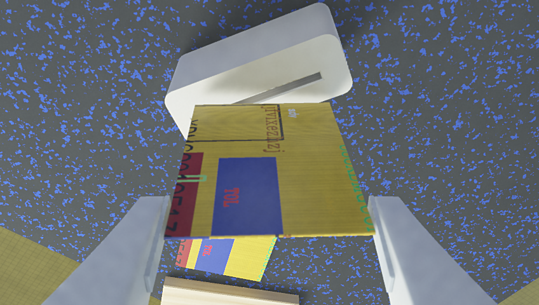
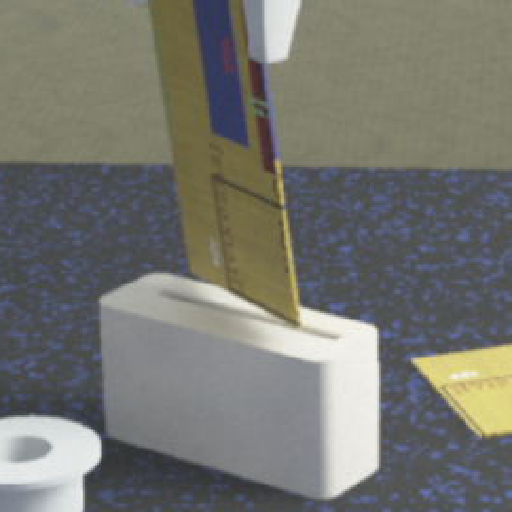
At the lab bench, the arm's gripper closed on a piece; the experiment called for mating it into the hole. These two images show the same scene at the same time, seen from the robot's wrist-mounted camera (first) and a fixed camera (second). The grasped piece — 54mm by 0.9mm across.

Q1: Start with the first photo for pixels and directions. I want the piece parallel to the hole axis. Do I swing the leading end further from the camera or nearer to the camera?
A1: nearer

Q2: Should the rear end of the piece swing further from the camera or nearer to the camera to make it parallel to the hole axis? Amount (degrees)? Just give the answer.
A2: 6° further

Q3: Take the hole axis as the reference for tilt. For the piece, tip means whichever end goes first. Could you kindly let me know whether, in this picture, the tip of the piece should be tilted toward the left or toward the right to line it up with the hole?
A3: The tip should be tilted toward the right.

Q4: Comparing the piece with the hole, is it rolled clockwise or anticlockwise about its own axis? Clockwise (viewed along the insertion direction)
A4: clockwise

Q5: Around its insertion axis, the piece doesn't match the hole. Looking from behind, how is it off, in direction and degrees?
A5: Clockwise by 22°

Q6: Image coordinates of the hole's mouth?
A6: (255, 99)

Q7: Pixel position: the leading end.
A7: (262, 104)

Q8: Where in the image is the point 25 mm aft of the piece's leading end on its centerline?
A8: (264, 131)

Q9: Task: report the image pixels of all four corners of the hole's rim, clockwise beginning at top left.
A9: (191, 118), (319, 72), (322, 79), (194, 124)

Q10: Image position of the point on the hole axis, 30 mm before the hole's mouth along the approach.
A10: (253, 139)

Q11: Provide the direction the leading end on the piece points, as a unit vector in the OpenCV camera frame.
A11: [-0.04, -0.47, 0.88]

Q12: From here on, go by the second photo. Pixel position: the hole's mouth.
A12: (247, 314)

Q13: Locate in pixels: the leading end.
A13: (244, 300)

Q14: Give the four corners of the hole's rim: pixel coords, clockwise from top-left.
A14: (157, 293), (165, 289), (341, 335), (334, 339)

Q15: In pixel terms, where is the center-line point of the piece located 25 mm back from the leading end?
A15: (230, 209)

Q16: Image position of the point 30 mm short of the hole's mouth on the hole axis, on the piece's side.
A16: (244, 203)

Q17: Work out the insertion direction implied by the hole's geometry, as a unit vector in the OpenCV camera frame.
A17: [0.00, 0.90, 0.43]

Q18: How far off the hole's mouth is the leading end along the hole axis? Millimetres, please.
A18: 3 mm

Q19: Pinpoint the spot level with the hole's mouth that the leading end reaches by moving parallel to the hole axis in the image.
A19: (244, 310)

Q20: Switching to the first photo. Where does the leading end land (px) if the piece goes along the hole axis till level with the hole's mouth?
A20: (262, 101)

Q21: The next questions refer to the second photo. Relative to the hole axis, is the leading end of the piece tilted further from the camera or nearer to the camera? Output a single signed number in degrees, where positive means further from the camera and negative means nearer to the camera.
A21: 1

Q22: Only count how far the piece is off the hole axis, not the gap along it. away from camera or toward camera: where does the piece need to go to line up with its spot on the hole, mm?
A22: toward camera, 3 mm
